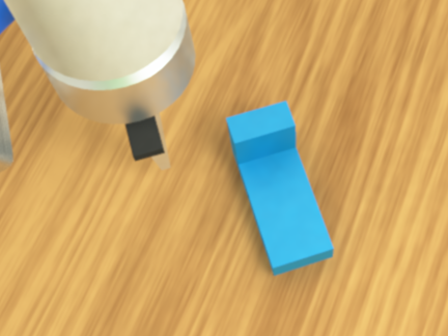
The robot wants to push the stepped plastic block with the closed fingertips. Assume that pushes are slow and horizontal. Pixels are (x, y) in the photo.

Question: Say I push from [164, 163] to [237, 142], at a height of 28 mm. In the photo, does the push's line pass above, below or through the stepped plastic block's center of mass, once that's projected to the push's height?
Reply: Above it

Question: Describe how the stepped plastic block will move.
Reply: It slides, and turns clockwise by about 5° (seen from above).
